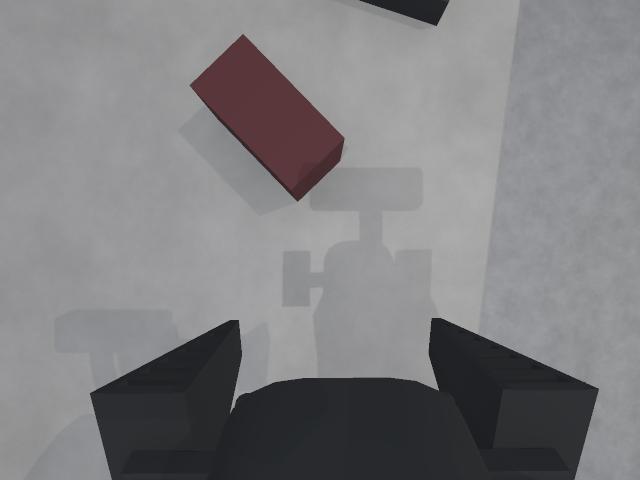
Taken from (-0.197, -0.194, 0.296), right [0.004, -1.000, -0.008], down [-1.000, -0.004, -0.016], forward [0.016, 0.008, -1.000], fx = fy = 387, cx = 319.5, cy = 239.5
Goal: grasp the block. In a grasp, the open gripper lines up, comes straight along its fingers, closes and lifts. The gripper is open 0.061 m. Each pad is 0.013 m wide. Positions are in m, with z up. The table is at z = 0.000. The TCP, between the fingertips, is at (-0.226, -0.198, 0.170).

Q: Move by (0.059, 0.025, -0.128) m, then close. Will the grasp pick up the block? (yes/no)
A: no
